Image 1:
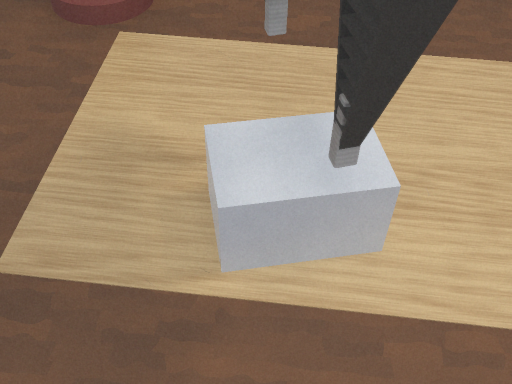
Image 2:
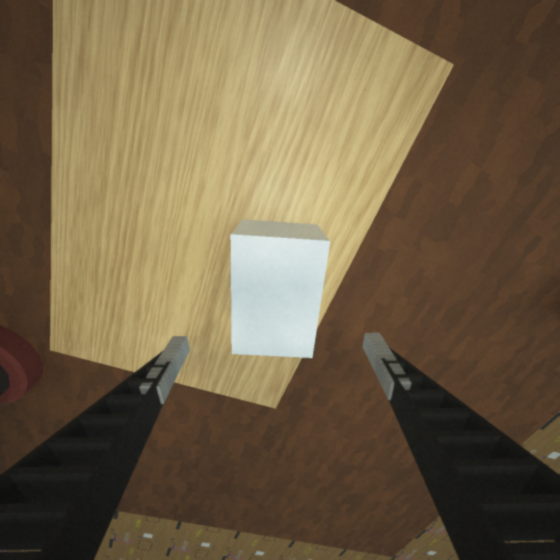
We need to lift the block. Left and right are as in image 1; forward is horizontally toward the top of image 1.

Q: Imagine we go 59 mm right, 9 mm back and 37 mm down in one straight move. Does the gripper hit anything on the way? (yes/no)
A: no
